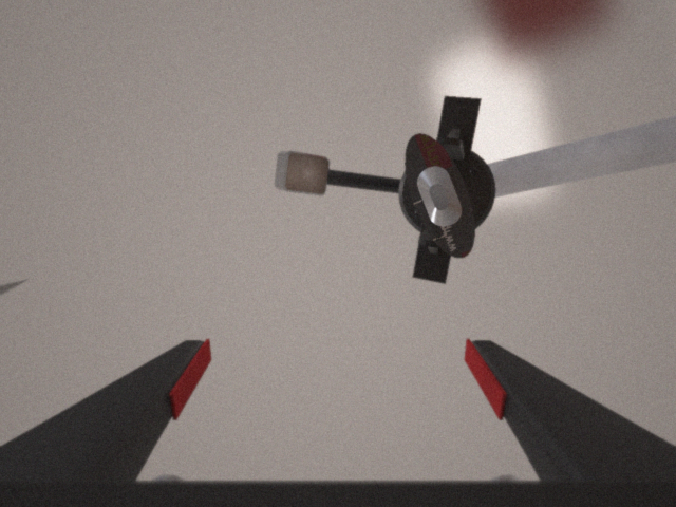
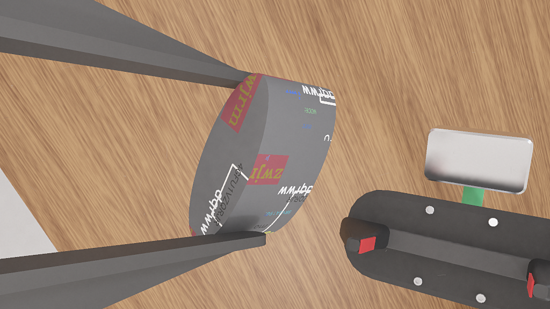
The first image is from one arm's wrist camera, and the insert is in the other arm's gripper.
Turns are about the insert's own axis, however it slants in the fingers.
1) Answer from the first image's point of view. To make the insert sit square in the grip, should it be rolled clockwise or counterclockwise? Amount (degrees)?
Clockwise, 31 deg
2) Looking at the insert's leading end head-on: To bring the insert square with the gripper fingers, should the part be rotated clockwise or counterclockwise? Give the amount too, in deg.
Clockwise, 31 deg
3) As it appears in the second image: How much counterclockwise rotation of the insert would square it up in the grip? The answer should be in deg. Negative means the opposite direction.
+31
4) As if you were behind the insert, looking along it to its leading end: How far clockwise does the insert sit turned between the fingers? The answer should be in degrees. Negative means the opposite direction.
+31
